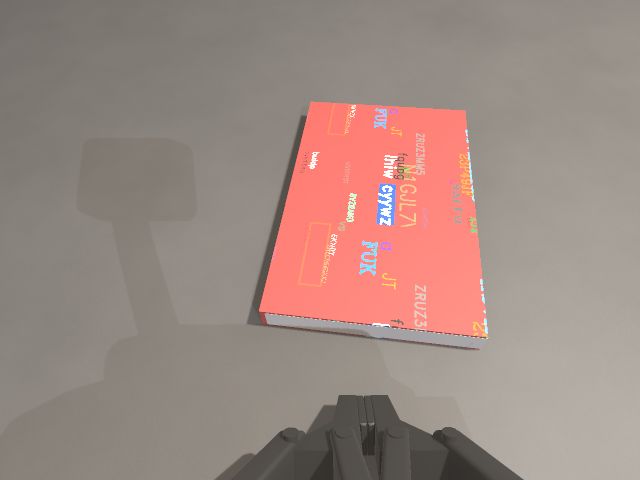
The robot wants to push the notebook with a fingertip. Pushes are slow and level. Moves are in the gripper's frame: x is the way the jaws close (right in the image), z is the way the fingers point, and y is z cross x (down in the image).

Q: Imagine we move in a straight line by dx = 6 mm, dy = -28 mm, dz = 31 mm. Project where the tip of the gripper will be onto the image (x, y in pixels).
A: (371, 301)

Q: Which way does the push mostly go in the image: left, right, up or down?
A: up

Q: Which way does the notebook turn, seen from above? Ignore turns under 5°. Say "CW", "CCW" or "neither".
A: neither
